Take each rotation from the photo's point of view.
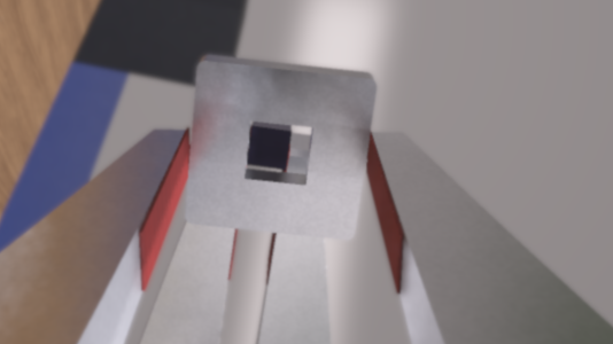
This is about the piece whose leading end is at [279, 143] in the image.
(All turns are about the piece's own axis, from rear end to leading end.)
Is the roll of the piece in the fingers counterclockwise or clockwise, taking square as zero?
clockwise
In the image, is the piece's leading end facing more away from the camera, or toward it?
away
